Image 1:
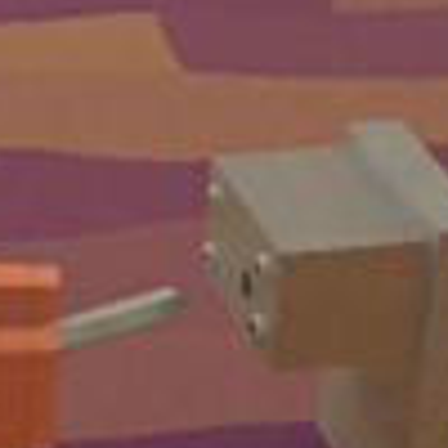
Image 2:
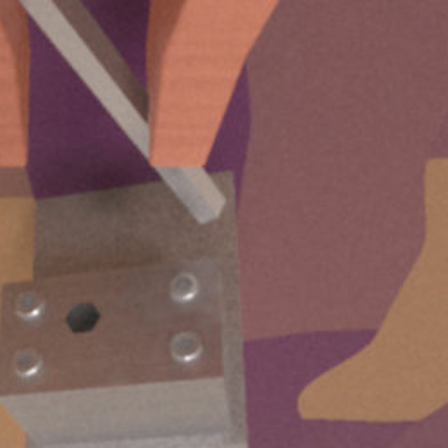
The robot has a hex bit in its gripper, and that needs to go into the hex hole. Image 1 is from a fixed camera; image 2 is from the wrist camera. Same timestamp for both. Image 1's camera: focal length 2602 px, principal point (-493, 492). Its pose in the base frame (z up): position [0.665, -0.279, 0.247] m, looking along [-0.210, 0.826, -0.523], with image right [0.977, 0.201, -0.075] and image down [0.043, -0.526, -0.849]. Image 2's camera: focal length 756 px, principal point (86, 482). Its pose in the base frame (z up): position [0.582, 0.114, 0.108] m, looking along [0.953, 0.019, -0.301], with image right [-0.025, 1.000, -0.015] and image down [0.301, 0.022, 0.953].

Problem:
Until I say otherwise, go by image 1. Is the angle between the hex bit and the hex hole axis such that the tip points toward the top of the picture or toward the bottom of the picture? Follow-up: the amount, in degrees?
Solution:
10 degrees up

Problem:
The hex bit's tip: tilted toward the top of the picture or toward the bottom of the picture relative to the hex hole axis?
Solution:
Up

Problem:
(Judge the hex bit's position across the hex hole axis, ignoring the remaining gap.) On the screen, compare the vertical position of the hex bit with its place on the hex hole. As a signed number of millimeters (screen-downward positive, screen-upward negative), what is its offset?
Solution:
+2 mm

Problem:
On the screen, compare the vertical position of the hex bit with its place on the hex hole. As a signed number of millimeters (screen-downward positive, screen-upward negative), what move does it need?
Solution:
-2 mm

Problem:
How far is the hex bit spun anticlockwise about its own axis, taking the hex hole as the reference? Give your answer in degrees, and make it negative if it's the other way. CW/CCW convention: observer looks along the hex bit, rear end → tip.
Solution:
+1

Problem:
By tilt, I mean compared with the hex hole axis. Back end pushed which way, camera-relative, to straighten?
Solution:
Away from the camera.

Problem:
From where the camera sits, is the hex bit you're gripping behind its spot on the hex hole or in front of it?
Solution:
Behind
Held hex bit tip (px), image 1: (174, 303)
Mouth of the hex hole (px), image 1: (246, 285)
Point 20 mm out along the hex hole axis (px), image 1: (125, 296)
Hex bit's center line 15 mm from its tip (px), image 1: (101, 325)
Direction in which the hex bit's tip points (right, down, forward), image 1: [0.91, -0.27, 0.30]
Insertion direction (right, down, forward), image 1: [1.00, -0.10, 0.01]
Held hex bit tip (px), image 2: (209, 208)
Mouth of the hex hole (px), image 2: (82, 317)
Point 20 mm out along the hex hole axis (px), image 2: (48, 247)
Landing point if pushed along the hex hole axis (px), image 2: (212, 227)
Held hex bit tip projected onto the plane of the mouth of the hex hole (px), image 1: (203, 301)
